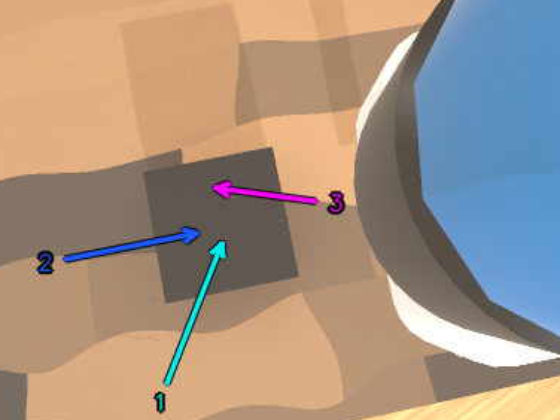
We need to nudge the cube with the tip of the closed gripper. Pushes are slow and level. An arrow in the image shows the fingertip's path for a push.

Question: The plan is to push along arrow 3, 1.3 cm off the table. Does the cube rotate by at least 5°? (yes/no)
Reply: yes
